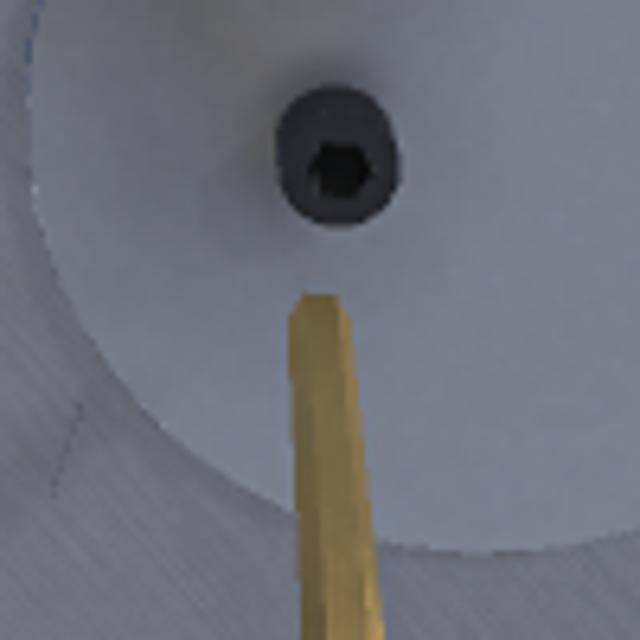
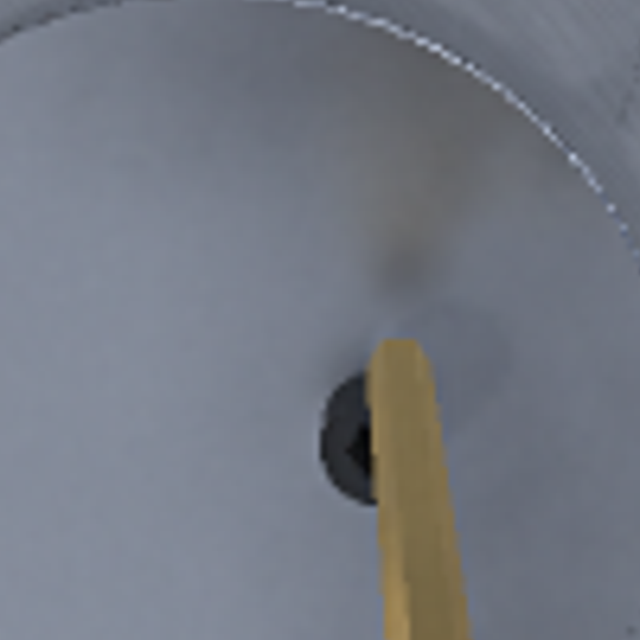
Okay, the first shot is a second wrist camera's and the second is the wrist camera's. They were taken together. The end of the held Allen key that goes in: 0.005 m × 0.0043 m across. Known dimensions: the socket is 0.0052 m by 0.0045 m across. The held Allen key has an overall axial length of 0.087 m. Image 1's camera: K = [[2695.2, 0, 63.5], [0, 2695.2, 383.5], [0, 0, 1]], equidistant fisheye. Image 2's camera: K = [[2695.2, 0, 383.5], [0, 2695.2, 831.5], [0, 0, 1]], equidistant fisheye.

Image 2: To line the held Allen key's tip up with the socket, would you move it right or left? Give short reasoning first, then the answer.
Tip at (398, 363), socket at (380, 451)
Gap along the axis ≈ 7.5 mm
Pushed straight in, it lands at (398, 338)
Its miss has a component of 18.6 px right
Scale that way ≈ 12.38 px/mm
Offset = 18.6 / 12.38 = 1.5 mm
=> Left
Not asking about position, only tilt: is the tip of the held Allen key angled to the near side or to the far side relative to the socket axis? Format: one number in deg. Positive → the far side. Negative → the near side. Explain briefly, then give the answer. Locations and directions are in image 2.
Tip at (398, 363)
50 mm back along its center line: (423, 591)
If it were straight, that would be at (402, 587)
The difference has a component of 4.4 px to the far side
At about 15.53 px/mm, that's 4.4 / 15.53 = 0.3 mm
Its rear end leans asin(0.3 / 50) = 0° that way
=> 0
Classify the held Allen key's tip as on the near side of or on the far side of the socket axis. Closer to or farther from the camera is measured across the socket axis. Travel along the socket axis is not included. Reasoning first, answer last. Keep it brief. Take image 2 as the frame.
Image 2: tip at (398, 363), socket at (380, 451)
Image 1: tip at (318, 317), socket at (340, 171)
Let g be the gap along the axis, d the offset away from image 2's camera, and s the offset to the right in image 2
s ≈ 1.5 mm
In image 2 it looks -6.9 mm out along the axis: 0.3 g + 0.95 d - 0.01 s = -6.9
In image 1 it looks 10.9 mm out along the axis: 0.33 g - 0.91 d - 0.23 s = 10.9
Solving: g = 7.5 mm, d = -9.6 mm
=> Near side
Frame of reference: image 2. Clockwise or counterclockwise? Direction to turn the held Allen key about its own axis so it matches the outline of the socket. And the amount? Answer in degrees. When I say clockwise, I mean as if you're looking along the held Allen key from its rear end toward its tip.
0°
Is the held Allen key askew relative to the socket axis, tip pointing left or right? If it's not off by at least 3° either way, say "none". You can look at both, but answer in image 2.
none
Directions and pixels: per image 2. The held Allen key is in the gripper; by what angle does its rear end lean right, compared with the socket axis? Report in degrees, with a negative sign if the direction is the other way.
+1
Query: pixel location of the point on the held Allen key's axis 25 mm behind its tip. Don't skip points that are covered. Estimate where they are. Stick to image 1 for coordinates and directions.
(328, 452)
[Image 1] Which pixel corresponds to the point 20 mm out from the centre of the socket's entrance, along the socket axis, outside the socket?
(357, 261)
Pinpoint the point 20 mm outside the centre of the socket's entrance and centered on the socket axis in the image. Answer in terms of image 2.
(379, 532)
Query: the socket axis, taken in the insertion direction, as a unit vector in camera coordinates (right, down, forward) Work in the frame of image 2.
[0.00, -0.43, 0.90]
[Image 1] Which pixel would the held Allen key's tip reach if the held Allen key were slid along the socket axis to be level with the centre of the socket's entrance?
(313, 282)
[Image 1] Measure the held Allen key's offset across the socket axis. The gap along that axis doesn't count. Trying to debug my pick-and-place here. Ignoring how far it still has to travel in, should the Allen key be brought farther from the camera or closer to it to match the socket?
Closer
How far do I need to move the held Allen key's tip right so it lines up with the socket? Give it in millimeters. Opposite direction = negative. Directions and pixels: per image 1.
+3.6
